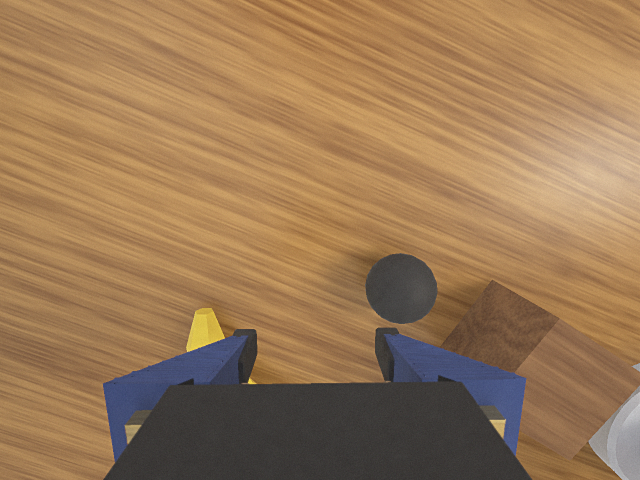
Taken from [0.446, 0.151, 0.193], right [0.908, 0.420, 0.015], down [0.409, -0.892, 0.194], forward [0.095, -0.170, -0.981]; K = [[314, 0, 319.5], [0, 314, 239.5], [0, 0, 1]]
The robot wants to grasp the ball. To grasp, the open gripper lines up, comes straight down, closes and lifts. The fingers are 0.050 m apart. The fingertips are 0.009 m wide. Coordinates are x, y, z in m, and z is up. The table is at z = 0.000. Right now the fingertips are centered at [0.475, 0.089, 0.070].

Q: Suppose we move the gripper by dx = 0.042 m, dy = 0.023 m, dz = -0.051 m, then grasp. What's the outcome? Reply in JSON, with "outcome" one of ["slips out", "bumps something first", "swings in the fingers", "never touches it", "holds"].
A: {"outcome": "holds"}
